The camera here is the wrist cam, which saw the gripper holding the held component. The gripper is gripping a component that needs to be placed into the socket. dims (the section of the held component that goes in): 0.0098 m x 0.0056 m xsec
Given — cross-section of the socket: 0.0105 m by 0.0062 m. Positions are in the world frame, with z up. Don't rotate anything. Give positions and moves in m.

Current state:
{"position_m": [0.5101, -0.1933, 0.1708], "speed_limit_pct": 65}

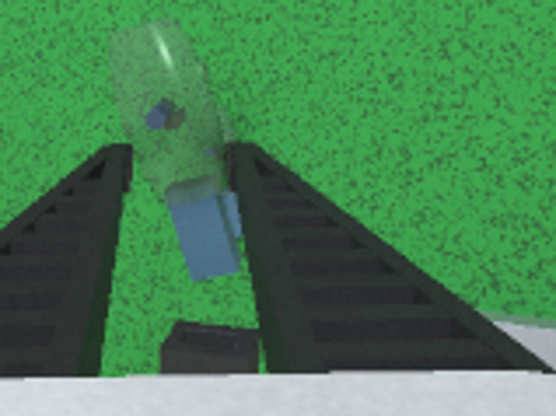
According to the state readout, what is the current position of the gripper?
[0.5101, -0.1933, 0.1708]
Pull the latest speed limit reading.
65%
